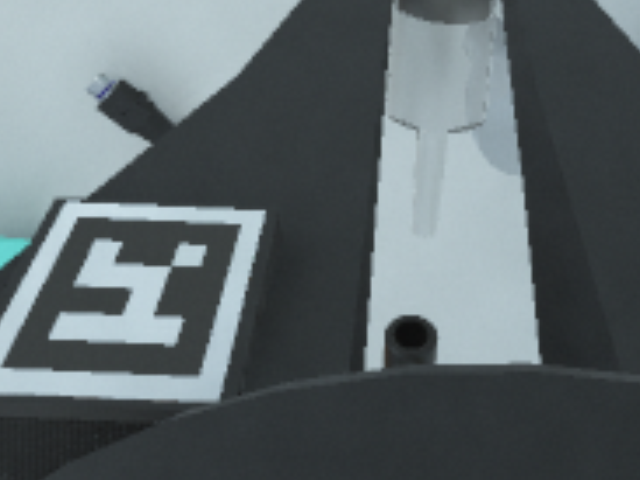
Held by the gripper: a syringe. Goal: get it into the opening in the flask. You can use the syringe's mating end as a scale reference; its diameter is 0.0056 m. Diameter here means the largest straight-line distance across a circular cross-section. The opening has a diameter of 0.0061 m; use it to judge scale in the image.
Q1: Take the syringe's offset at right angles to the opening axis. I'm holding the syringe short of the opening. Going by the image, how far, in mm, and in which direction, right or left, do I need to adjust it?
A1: 1.1 mm, left

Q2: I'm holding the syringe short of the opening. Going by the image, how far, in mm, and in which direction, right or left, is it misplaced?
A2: 1.1 mm, right

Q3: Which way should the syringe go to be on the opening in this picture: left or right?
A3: left

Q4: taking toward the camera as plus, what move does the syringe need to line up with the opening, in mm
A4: +5.2 mm

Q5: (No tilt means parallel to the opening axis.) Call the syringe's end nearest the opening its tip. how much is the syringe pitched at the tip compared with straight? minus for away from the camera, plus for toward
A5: +10°

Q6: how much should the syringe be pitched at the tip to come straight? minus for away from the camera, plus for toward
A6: -10°
